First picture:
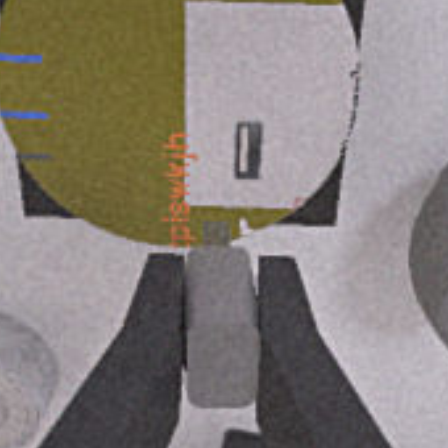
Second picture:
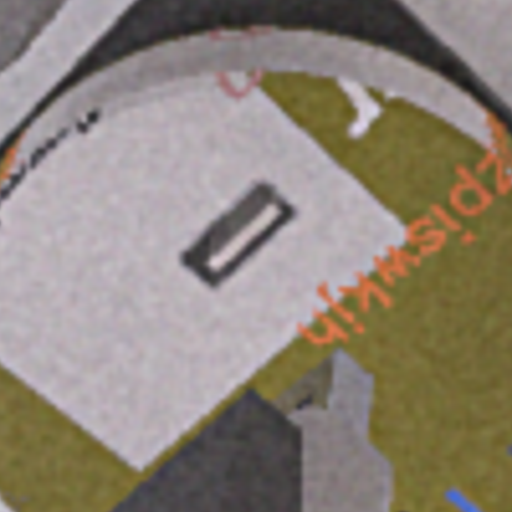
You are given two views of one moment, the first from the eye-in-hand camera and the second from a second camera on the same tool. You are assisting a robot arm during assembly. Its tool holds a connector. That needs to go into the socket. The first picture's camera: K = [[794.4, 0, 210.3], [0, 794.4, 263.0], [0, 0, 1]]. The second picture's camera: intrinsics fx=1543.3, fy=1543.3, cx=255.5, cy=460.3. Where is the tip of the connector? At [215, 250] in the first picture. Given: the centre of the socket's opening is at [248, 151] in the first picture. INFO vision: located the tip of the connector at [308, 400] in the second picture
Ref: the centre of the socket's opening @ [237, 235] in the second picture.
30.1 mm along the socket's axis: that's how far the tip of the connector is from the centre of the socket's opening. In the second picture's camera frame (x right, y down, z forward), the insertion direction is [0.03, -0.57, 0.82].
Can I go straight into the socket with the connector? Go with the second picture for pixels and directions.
Not yet. Tilt the connector's tail end 5° to the right, pivoting on its tip. Shift the connector 7.5 mm to the left and 0.6 mm toward the viewer. Then push it straight in.
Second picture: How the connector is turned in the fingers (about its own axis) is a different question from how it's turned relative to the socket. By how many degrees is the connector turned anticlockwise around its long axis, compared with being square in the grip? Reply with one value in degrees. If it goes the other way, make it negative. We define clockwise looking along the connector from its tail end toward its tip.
0
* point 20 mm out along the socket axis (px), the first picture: [249, 200]
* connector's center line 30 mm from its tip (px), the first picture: [221, 351]
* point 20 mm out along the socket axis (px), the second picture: [229, 332]
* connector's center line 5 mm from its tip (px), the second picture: [303, 433]
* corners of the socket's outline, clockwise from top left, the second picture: [178, 258], [262, 180], [297, 212], [213, 289]
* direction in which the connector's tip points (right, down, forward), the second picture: [0.12, -0.59, 0.80]
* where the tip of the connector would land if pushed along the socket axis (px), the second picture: [309, 244]
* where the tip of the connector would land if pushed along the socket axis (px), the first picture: [218, 170]
